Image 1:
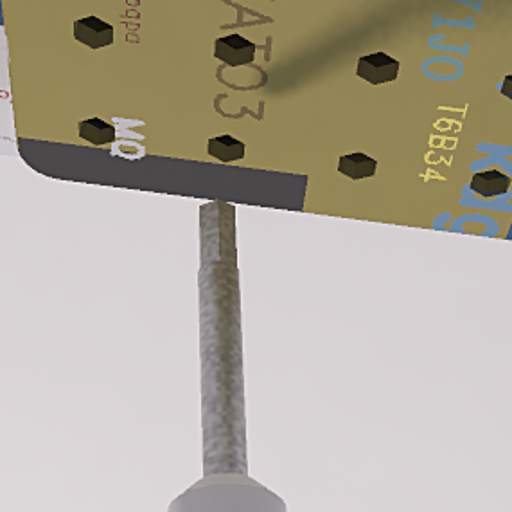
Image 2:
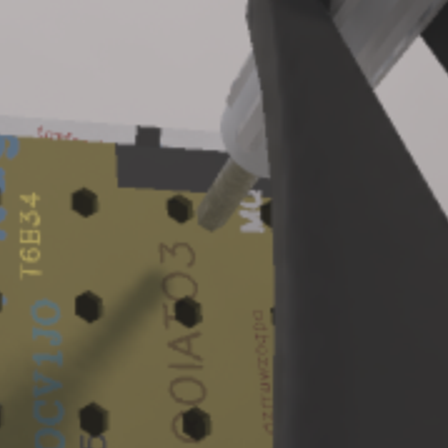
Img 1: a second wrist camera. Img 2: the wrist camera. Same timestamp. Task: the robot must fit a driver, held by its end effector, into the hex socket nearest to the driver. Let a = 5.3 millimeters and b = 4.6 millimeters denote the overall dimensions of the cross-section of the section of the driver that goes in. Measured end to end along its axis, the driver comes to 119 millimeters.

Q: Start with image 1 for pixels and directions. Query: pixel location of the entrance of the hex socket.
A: (226, 148)
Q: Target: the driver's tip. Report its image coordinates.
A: (216, 210)
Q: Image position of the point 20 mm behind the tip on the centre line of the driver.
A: (220, 339)
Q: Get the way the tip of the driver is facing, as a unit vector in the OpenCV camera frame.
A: [0.00, -0.89, 0.46]
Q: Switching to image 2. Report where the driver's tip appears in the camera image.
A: (210, 217)
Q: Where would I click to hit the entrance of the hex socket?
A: (180, 208)
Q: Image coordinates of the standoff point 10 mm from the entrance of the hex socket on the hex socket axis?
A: (198, 192)
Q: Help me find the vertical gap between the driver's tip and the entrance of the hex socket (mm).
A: 15.6 mm
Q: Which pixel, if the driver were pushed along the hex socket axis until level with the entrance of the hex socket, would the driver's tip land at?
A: (179, 241)
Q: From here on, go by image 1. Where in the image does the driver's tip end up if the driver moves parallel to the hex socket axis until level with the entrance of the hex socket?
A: (232, 118)
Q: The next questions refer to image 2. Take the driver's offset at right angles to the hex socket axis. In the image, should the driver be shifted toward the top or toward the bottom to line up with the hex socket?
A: Toward the top
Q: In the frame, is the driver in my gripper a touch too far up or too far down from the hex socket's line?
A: down
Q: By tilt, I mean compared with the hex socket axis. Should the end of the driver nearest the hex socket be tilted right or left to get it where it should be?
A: left
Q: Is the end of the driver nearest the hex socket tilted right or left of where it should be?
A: right
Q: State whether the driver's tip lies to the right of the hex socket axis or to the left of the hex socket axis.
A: Left
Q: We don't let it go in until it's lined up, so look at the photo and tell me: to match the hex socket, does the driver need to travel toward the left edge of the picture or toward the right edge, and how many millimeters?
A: Toward the right edge, 0.6 mm
